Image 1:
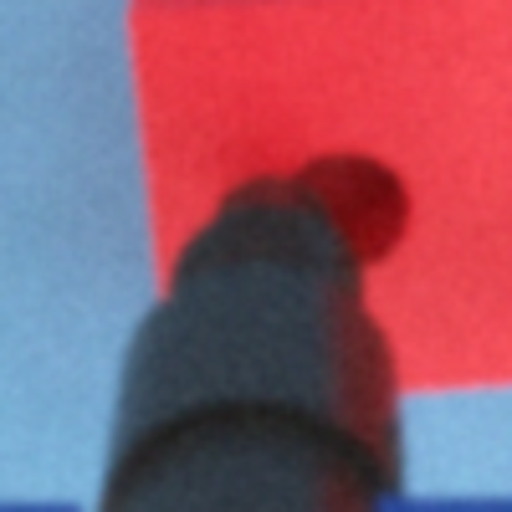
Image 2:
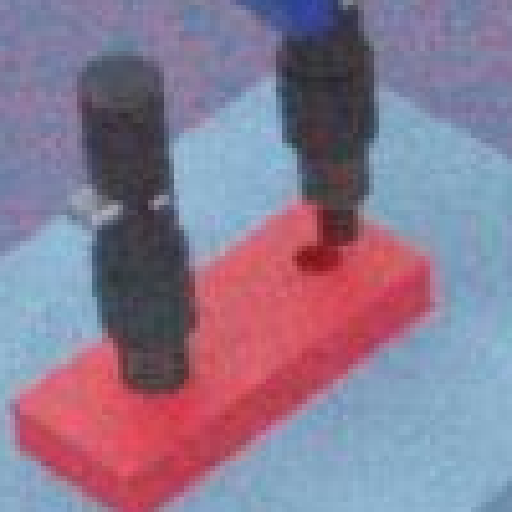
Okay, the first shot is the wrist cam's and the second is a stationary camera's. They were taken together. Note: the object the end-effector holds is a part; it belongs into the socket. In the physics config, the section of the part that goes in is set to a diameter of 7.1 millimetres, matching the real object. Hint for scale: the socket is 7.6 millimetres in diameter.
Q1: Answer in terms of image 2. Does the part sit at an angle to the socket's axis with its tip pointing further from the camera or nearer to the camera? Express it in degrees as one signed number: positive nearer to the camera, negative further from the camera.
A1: 3

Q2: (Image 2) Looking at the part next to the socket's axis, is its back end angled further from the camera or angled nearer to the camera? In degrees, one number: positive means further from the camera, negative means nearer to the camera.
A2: 3

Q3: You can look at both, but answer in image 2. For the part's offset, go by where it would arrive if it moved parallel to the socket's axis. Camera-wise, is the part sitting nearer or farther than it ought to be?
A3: farther
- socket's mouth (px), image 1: (346, 212)
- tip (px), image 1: (271, 225)
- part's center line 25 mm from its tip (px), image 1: (256, 447)
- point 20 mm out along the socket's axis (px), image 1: (351, 364)
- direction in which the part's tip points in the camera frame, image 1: [-0.03, -0.42, 0.91]
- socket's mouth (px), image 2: (317, 258)
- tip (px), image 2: (339, 233)
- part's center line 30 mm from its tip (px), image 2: (325, 71)
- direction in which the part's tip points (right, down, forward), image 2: [0.04, 0.68, 0.73]
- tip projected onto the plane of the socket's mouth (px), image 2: (340, 246)
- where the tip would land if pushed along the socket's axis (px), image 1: (272, 208)

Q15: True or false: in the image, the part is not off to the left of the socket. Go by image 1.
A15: False

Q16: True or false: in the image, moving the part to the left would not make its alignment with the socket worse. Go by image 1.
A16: False
